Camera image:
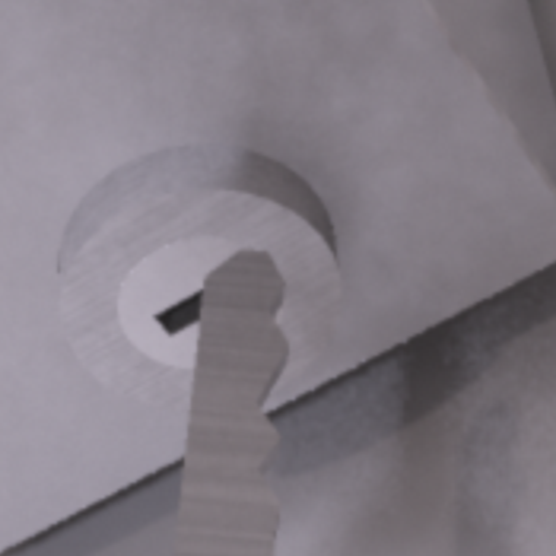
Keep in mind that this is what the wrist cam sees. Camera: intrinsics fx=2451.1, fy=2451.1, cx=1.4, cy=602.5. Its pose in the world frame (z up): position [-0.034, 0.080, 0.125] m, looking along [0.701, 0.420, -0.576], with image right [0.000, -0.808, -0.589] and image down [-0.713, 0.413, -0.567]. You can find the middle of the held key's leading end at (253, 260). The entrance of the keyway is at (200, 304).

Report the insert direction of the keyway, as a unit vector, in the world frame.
[1.00, 0.00, 0.00]

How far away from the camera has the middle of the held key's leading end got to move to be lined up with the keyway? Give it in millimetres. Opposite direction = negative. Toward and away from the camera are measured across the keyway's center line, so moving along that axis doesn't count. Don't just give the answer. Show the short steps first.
Tip at (253, 260), keyway at (200, 304)
Gap along the axis ≈ 7.2 mm
Pushed straight in, it lands at (246, 198)
Its miss has a component of 99.6 px nearer to the camera
Scale that way ≈ 10.86 px/mm
Offset = 99.6 / 10.86 = 9.2 mm
Final answer: 9.2

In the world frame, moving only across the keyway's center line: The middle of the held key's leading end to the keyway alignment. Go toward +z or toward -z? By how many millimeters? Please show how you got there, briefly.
Move to the right ≈ -4.1 mm, along [0.00, -0.89, -0.47]
Move further from the camera ≈ 9.2 mm, along [0.00, 0.47, -0.89]
z: -4.1 × -0.47 + 9.2 × -0.89 = -6.3 mm
Final answer: -z, 6.3 mm

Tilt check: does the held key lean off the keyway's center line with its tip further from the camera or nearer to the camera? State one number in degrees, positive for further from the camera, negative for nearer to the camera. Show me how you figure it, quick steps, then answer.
If it were straight, the held key would be seen about 38° from end-on
It's seen about 43° from end-on
Its back end leans 43 - 38 = 5° further from the camera, so its tip points nearer to the camera
Final answer: -5

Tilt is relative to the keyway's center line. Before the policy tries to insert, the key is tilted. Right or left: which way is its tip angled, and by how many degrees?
Right, 8 degrees

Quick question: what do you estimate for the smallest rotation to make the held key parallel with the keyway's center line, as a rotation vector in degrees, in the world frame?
[0, 1, 9]

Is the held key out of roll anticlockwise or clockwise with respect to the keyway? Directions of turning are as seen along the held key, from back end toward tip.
Clockwise

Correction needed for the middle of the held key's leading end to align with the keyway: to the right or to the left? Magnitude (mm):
Left, 4.1 mm

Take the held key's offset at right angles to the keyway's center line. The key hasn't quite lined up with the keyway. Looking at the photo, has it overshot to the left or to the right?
It has overshot to the right.

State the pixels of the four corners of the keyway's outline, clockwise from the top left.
(152, 315), (232, 271), (249, 292), (170, 336)

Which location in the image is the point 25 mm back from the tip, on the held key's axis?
(228, 530)

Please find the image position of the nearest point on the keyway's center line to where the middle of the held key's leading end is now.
(206, 366)

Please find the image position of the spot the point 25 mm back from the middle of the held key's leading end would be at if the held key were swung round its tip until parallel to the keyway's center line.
(281, 504)
